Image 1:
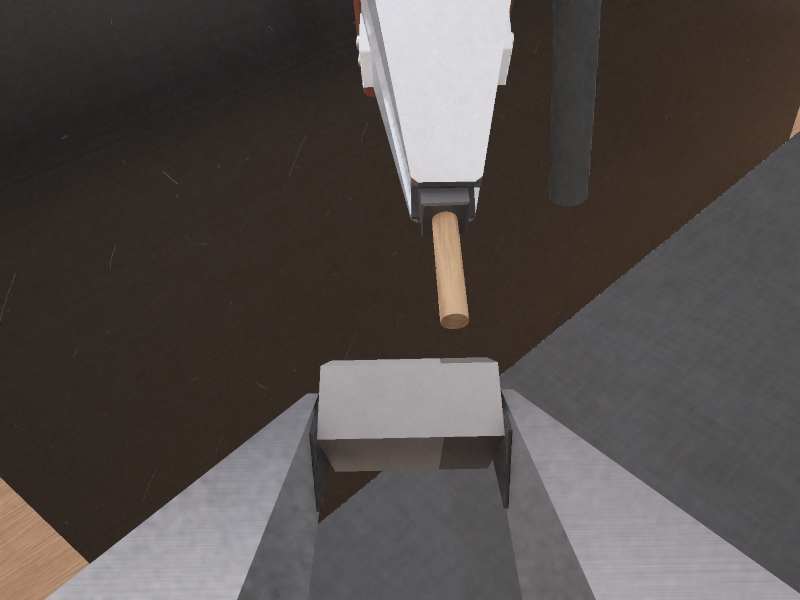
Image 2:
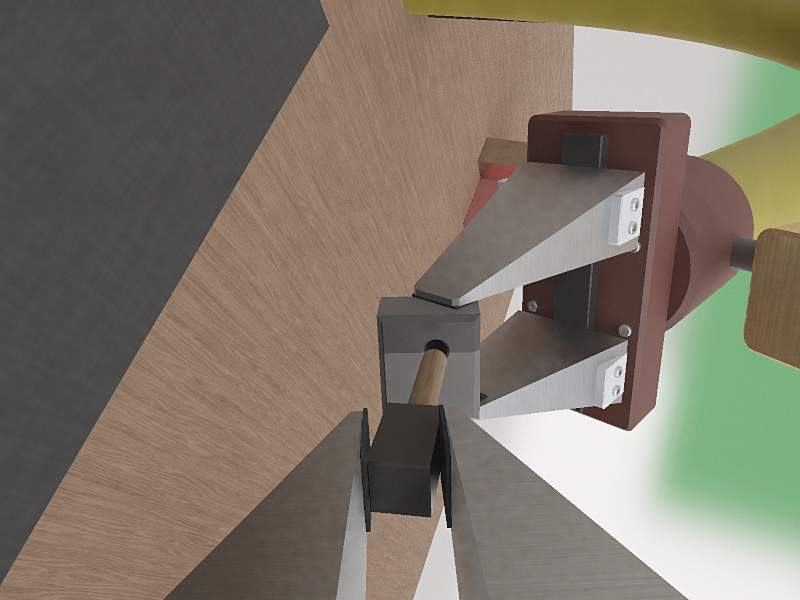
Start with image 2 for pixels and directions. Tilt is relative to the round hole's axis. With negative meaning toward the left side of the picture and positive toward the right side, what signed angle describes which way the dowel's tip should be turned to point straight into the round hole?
-7°
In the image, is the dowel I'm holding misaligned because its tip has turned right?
Yes
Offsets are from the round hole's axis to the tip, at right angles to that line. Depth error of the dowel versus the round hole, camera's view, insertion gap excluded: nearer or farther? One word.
nearer
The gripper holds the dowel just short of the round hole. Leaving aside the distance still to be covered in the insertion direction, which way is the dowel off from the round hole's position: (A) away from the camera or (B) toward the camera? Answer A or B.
B
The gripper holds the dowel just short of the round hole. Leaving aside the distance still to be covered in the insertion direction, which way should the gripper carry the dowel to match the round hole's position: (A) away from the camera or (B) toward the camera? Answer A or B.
A
